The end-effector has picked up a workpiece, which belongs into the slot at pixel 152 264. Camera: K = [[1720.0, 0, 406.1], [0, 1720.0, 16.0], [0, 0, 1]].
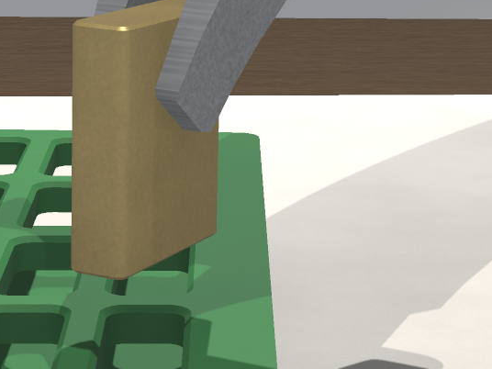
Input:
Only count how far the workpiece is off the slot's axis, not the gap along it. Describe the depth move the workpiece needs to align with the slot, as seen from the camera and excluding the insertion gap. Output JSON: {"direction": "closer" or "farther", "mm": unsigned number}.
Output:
{"direction": "farther", "mm": 34.1}
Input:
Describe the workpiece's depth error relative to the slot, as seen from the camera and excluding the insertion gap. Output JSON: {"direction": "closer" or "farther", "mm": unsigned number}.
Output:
{"direction": "closer", "mm": 34.1}
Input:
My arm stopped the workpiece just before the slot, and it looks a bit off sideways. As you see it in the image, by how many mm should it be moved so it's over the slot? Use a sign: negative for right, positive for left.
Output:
-1.1 mm
